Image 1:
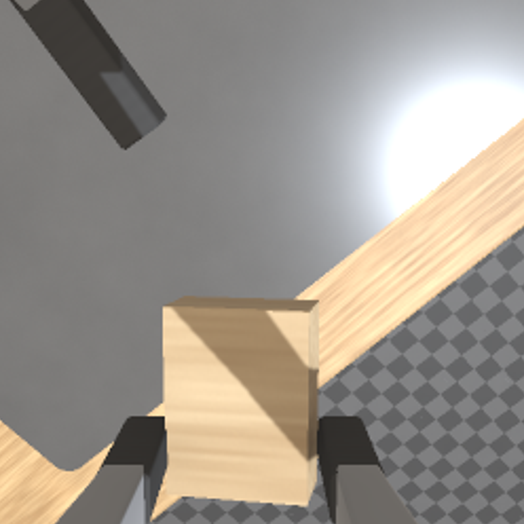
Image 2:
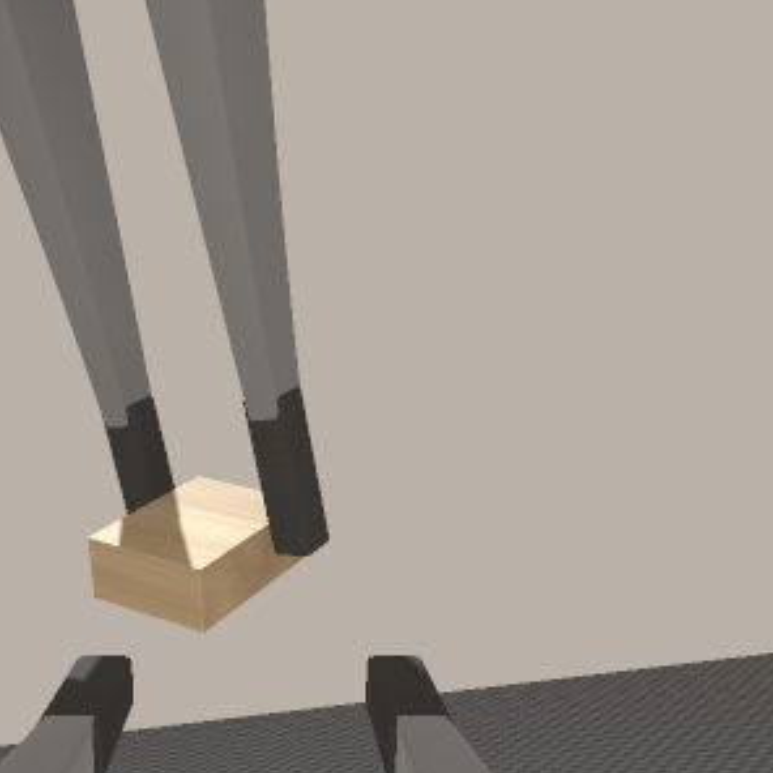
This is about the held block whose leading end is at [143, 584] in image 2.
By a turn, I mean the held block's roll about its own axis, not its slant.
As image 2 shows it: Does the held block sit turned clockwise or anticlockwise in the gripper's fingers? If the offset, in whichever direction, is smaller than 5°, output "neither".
clockwise

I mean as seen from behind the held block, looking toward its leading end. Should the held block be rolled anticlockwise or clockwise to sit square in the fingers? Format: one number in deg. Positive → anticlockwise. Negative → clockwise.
-12

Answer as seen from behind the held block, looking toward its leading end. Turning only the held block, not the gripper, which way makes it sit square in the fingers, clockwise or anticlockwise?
clockwise
